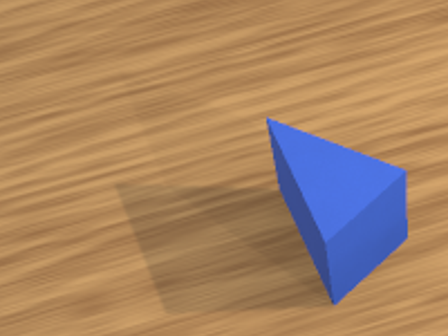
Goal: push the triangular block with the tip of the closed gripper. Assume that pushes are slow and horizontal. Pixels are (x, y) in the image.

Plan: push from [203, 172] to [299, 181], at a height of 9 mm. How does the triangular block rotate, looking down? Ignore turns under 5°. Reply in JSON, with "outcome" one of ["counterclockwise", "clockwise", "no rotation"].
{"outcome": "clockwise"}
